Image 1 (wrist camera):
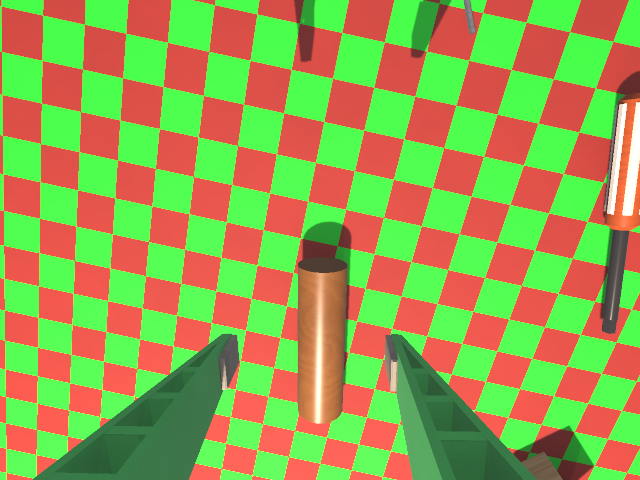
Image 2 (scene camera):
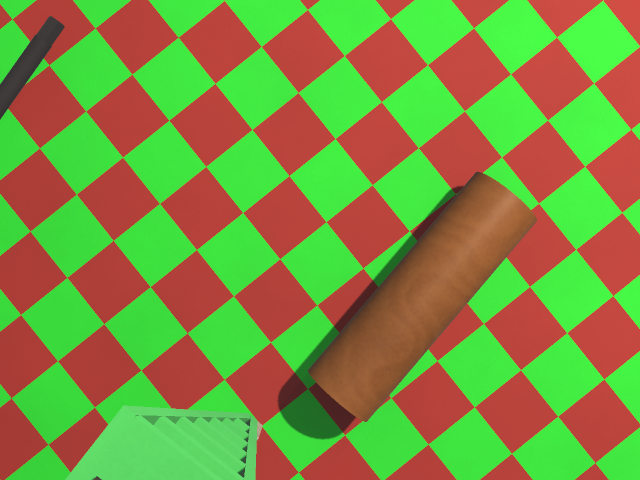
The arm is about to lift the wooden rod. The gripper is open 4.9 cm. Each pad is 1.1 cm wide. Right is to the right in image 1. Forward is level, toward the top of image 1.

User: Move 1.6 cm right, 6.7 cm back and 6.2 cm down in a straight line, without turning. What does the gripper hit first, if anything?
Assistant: Nothing
